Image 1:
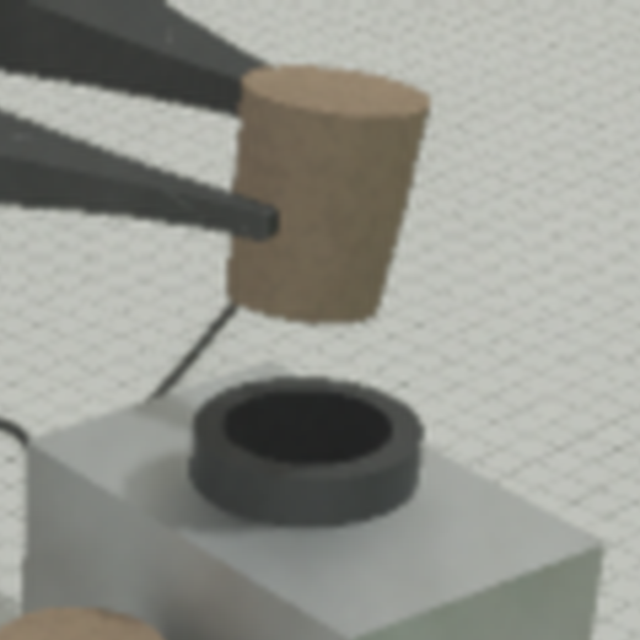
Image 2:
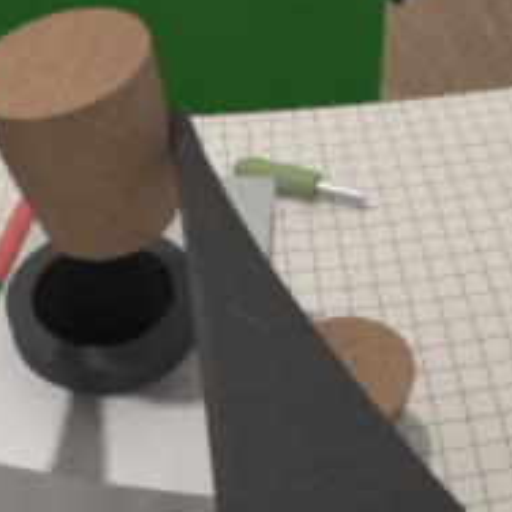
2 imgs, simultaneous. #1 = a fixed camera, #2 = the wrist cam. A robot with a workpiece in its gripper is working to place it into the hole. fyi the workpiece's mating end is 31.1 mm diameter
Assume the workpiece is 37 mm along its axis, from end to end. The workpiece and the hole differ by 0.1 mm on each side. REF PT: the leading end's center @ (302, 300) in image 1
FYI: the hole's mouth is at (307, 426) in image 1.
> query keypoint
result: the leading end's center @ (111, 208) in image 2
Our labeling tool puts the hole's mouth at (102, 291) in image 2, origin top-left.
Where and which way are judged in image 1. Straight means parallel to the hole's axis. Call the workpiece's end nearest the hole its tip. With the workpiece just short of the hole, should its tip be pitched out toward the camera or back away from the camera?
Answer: Back away from the camera
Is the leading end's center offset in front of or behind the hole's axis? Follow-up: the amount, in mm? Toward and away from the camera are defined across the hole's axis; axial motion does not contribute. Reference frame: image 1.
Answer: In front, 3 mm
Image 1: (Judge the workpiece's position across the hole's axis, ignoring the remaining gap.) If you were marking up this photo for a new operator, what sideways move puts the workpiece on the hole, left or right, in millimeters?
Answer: Right, 3 mm
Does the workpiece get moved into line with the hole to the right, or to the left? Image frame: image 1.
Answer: right
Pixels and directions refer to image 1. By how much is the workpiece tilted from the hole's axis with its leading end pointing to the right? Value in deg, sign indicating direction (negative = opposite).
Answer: -5.0
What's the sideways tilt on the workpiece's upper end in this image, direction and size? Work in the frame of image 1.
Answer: Right, 5.0°
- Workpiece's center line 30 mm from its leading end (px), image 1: (330, 131)
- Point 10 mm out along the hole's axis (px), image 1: (311, 376)
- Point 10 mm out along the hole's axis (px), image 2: (97, 261)
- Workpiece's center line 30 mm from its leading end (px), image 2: (68, 91)
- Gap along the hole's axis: 26 mm
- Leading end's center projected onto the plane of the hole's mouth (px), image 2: (123, 291)
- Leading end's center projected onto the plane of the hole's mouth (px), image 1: (291, 434)
